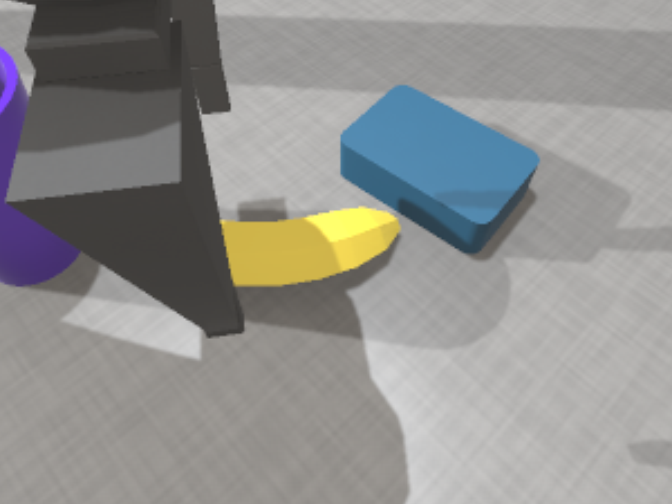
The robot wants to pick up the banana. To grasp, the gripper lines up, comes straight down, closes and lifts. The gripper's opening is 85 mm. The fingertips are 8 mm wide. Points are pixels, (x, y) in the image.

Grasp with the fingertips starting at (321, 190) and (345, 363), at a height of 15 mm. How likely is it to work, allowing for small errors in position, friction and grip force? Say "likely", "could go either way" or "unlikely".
could go either way
